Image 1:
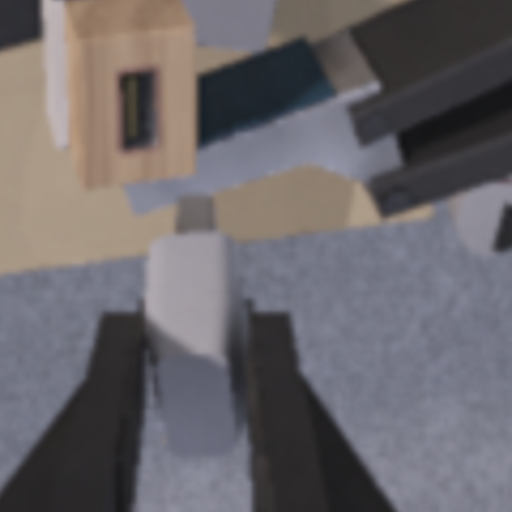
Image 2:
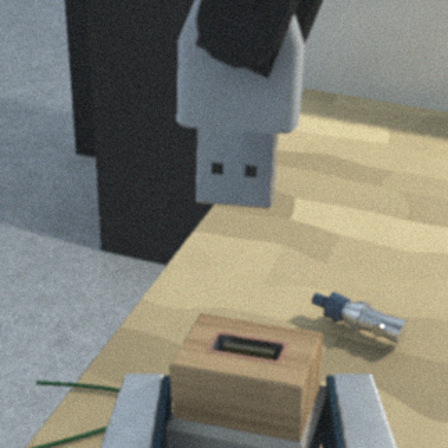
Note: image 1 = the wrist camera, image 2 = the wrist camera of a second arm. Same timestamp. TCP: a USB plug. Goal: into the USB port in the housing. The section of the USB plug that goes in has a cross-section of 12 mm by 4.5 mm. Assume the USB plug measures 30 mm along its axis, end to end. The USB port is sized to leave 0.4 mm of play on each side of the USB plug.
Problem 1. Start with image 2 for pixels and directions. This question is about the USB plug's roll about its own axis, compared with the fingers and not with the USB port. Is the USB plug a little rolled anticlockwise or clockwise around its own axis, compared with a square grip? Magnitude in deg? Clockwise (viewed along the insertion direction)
Anticlockwise, 6 degrees
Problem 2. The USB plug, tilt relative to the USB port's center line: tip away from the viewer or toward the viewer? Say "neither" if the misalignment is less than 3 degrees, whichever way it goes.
Toward
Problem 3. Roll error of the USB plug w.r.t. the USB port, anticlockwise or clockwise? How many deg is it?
Anticlockwise, 6 degrees
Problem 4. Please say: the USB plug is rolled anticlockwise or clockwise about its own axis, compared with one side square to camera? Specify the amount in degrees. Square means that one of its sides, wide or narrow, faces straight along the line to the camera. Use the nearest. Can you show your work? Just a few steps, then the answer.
Across its tip, its midline runs from [198, 199] to [272, 206]
Square to the camera, that would run from [197, 201] to [272, 204]
So it's rolled about 11° clockwise
Answer: Clockwise, 11 degrees
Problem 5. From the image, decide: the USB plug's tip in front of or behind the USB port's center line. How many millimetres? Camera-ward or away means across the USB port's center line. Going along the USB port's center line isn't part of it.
In front, 1.2 mm
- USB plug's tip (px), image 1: [199, 234]
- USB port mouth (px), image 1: [138, 110]
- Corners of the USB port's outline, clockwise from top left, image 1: [119, 72], [156, 68], [157, 146], [121, 151]
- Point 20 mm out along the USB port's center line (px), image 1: [169, 186]
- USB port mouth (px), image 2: [247, 347]
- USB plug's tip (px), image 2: [235, 203]
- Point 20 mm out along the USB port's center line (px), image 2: [245, 252]
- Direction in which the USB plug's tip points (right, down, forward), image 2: [-0.05, 0.93, 0.36]
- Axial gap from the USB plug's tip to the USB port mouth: 29.9 mm
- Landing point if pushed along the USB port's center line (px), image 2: [239, 351]
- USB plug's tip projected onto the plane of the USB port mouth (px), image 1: [149, 115]
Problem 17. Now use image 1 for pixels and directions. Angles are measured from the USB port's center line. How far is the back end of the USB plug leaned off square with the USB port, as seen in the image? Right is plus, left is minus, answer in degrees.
-14°
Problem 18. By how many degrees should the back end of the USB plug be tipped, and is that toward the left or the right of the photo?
14°, toward the right.
